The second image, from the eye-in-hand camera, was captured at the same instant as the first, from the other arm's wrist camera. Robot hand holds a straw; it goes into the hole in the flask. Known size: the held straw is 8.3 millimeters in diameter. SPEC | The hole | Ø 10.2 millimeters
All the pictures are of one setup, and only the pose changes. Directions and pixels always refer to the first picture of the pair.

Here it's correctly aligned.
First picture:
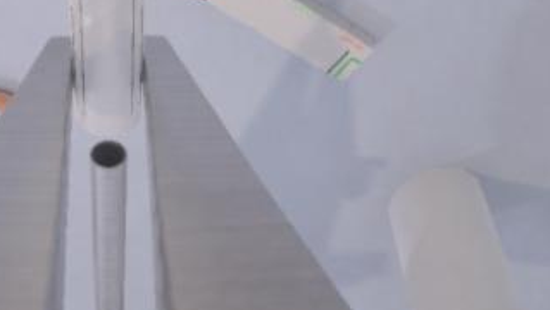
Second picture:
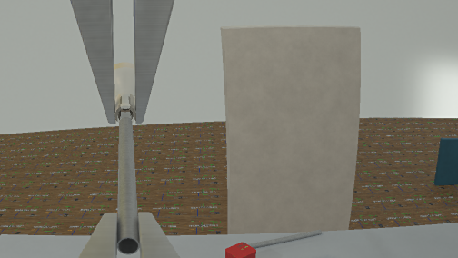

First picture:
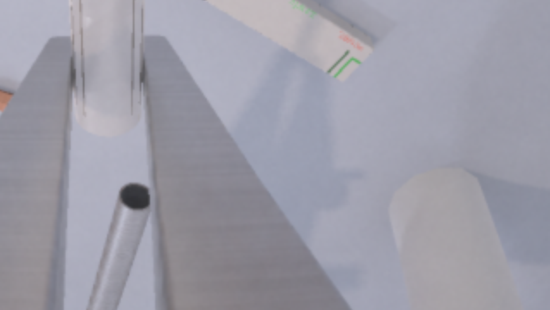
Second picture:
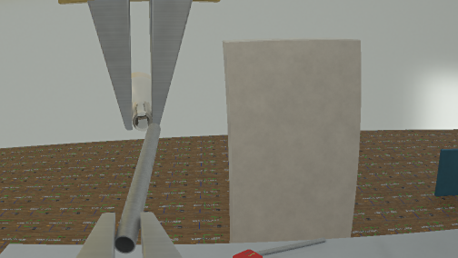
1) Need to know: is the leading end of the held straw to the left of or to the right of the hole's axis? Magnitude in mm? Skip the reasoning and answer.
right, 6.3 mm
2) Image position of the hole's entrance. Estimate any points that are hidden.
(108, 111)
